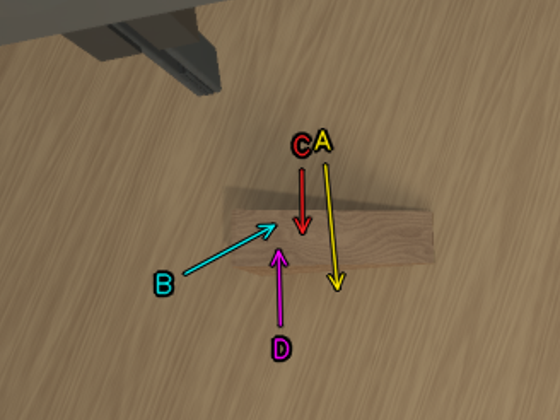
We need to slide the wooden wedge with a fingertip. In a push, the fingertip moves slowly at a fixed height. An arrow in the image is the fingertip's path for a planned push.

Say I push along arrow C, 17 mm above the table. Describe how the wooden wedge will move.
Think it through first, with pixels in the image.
The push goes from (301, 170) to (302, 232).
In the image, it goes mostly down.
The center of mass is at (314, 241).
The push's line passes left of the center of mass.
Pushing down, left of the center of mass, turns it counterclockwise.
Answer: It slides, and turns counterclockwise by about 15° (seen from above).
